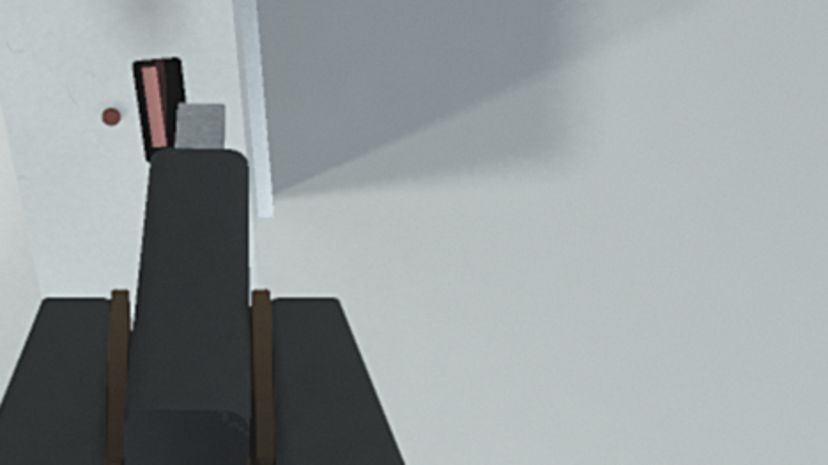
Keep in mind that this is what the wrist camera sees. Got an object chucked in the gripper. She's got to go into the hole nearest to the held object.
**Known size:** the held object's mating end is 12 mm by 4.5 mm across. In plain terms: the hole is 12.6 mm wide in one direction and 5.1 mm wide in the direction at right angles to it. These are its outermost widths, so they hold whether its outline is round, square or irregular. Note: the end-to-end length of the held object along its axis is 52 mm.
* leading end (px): x=201, y=158

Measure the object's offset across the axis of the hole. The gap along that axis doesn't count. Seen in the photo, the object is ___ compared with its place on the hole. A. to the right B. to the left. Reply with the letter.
A

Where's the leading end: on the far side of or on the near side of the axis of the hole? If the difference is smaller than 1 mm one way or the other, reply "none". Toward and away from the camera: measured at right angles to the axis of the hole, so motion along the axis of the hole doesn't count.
near side

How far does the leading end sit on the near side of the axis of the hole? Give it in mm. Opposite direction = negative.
+1.3
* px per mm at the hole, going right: 9.7
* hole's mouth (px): x=163, y=111
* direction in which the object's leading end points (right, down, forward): [0.03, -0.56, 0.83]
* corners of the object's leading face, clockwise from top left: x=178, y=101, x=225, y=102, x=224, y=213, x=178, y=212

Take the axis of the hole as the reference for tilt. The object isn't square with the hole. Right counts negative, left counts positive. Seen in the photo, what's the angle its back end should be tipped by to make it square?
-2°

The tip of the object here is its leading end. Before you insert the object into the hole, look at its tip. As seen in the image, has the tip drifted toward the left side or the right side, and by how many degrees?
The right side, 2 degrees

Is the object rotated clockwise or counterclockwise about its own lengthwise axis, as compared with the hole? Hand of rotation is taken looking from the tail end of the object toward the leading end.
clockwise
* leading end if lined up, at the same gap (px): x=162, y=169
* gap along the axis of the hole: 10.3 mm

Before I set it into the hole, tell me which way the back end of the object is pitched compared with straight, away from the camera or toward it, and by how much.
Toward the camera by 8°

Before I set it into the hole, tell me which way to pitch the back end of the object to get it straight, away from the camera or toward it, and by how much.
Away from the camera by 8°
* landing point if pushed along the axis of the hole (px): x=200, y=100
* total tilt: 8°
